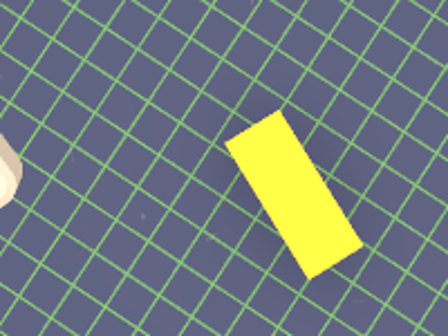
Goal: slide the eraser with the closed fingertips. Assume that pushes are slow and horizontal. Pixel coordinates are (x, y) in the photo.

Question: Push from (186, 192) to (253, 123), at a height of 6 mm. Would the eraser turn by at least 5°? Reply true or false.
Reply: true
